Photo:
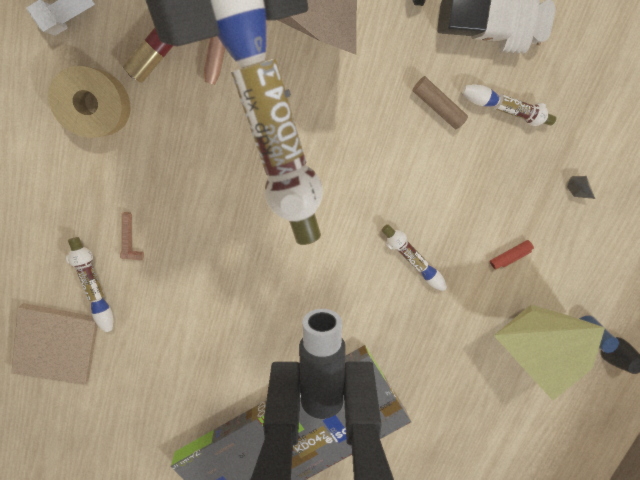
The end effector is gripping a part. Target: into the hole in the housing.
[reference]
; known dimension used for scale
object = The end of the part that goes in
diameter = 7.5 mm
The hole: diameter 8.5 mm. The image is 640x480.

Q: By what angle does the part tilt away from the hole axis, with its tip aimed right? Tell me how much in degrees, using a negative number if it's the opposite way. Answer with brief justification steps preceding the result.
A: Tip at (308, 238)
50 mm back along its center line: (249, 51)
If it were straight, that would be at (304, 44)
The difference has a component of 57.7 px left
At about 4.43 px/mm, that's 57.7 / 4.43 = 13.0 mm
Its rear end leans asin(13.0 / 50) = 15° that way, so its tip points right
So: 15
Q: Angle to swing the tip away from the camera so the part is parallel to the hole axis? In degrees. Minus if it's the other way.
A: 5
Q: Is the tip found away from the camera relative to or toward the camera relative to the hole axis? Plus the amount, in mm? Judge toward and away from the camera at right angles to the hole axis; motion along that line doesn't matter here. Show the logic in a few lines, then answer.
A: Tip at (308, 238), hole at (322, 321)
Gap along the axis ≈ 29.2 mm
Pushed straight in, it lands at (310, 316)
Its miss has a component of 5.1 px away from the camera
Scale that way ≈ 2.14 px/mm
Offset = 5.1 / 2.14 = 2.4 mm
So: away, 2.4 mm
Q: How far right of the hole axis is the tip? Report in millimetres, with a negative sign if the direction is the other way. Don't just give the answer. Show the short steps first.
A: Tip at (308, 238), hole at (322, 321)
Gap along the axis ≈ 29.2 mm
Pushed straight in, it lands at (310, 316)
Its miss has a component of 11.9 px left
Scale that way ≈ 3.14 px/mm
Offset = 11.9 / 3.14 = 3.8 mm
So: -3.8
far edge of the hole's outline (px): (322, 312)
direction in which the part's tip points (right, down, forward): [0.26, 0.86, 0.43]
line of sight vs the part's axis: 65 deg
